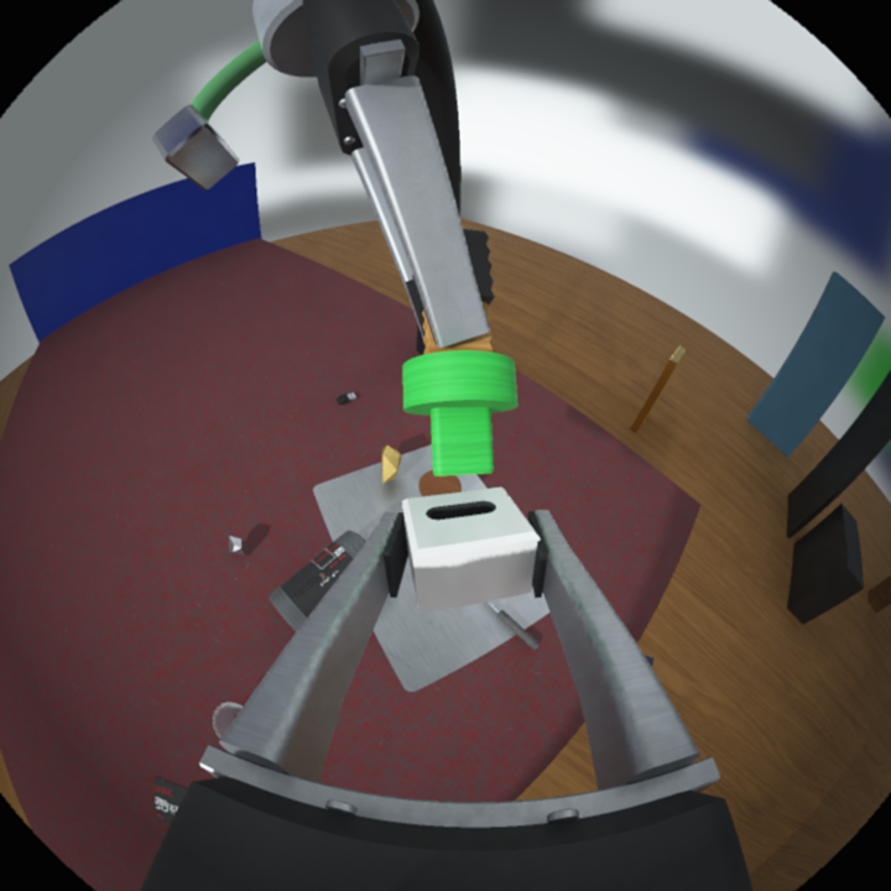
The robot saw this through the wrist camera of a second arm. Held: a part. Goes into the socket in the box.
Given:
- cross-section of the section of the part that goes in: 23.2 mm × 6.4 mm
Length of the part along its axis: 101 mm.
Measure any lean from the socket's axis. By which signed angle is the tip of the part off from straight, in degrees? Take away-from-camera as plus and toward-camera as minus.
-23°
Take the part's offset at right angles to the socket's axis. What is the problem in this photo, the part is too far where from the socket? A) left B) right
B
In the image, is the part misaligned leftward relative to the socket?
No
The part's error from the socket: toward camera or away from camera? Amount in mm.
Away from camera, 10.2 mm.
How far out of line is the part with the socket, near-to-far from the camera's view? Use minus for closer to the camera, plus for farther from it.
+10.2 mm
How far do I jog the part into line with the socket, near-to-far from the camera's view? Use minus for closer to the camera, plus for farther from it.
-10.2 mm
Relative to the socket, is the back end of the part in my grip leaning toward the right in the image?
No
